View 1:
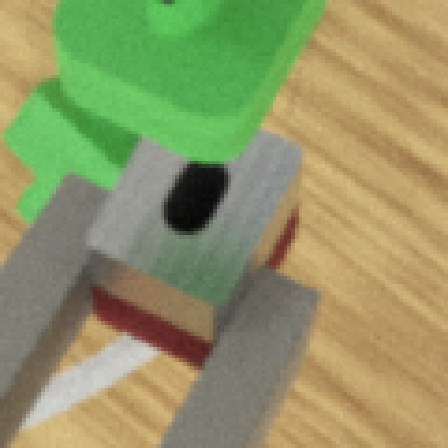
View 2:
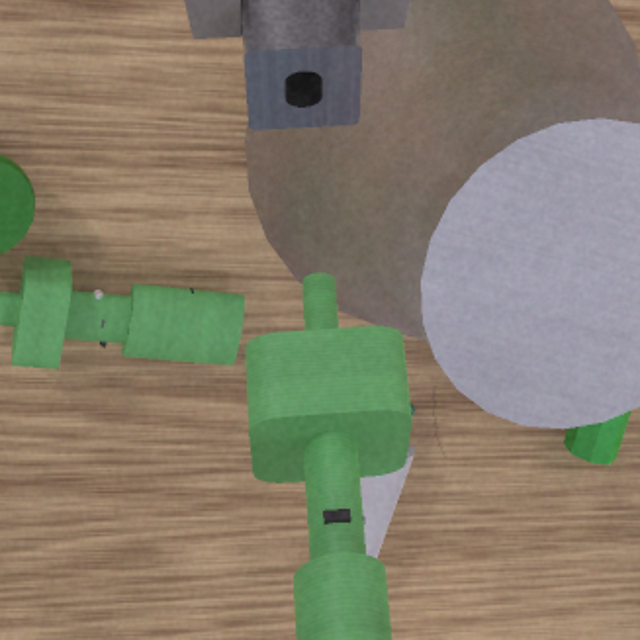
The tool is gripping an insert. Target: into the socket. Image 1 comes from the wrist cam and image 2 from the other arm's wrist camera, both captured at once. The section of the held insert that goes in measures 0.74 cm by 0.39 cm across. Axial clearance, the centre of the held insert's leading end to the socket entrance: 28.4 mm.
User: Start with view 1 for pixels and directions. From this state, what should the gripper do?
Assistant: It's lined up and straight, so push it straight in.
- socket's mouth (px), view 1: (196, 195)
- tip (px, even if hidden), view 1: (194, 80)
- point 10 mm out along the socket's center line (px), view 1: (196, 157)
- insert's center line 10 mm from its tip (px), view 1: (194, 32)
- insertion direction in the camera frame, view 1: [-0.07, 0.41, 0.91]
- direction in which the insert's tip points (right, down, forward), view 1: [-0.07, 0.41, 0.91]
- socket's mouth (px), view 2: (303, 89)
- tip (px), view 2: (318, 286)
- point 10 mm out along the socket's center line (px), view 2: (308, 155)
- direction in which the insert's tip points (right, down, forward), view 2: [-0.09, -0.82, 0.56]
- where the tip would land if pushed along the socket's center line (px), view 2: (304, 88)
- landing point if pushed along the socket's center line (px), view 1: (195, 196)
